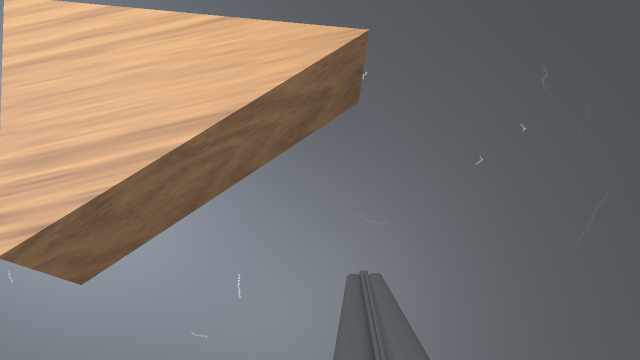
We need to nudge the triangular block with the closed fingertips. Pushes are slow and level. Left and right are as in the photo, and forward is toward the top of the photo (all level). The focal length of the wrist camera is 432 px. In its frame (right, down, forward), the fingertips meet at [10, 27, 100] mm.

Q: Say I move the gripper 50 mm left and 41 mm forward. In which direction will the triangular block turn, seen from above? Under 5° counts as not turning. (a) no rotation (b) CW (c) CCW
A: a

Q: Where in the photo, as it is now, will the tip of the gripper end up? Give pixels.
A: [170, 141]

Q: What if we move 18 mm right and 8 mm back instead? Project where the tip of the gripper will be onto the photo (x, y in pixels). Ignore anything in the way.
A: [443, 333]
